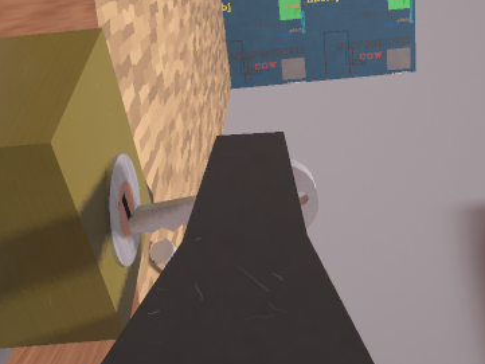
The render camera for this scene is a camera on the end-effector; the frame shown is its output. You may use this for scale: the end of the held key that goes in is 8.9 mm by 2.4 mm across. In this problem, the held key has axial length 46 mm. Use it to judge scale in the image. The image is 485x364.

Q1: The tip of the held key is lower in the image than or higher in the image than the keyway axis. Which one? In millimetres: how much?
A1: Lower, 4.3 mm
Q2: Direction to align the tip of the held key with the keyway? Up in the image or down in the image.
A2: Up
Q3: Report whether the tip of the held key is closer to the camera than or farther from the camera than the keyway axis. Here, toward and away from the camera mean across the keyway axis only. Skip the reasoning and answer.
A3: Closer
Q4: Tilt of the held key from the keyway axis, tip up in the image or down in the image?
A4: Down
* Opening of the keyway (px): [126, 208]
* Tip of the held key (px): [130, 225]
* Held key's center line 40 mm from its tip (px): [290, 196]
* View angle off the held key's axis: 72.6°
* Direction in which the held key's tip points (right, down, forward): [-0.98, 0.19, 0.04]
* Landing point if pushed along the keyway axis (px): [115, 227]
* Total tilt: 5.7°
